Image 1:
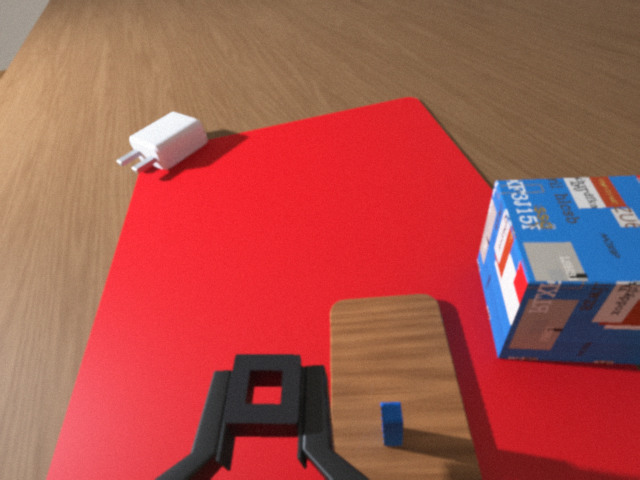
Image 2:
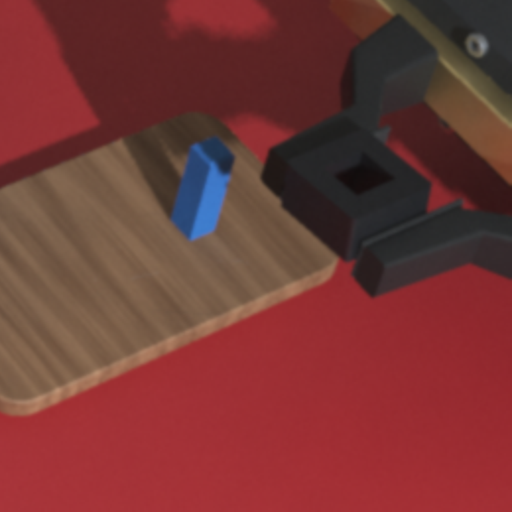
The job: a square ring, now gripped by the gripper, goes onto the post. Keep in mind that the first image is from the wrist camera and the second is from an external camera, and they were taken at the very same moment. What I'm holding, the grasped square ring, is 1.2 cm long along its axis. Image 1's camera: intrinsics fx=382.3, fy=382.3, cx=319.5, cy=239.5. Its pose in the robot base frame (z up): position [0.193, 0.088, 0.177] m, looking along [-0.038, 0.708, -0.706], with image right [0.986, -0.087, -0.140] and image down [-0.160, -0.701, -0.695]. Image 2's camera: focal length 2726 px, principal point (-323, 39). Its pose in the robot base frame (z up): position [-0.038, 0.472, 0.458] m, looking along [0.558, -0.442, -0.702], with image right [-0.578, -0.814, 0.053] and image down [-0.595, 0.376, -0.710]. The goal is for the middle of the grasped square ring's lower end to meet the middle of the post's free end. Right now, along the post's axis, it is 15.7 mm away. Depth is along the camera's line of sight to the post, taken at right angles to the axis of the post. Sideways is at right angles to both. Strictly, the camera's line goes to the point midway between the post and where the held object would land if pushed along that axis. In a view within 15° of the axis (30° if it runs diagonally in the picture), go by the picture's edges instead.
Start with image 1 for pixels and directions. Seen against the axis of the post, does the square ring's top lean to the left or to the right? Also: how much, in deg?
8° right
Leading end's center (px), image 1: (268, 402)
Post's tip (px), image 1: (391, 411)
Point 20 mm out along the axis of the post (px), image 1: (391, 385)
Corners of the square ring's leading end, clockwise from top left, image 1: (240, 371), (302, 371), (299, 438), (230, 437)
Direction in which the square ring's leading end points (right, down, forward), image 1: [0.00, 0.70, 0.71]
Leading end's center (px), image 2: (351, 217)
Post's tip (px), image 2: (213, 148)
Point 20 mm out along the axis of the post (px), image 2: (232, 82)
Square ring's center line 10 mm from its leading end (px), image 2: (358, 179)
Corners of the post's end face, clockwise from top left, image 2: (196, 144), (216, 136), (231, 153), (211, 161)
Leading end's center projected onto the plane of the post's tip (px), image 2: (334, 268)
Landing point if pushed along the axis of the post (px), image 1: (279, 420)
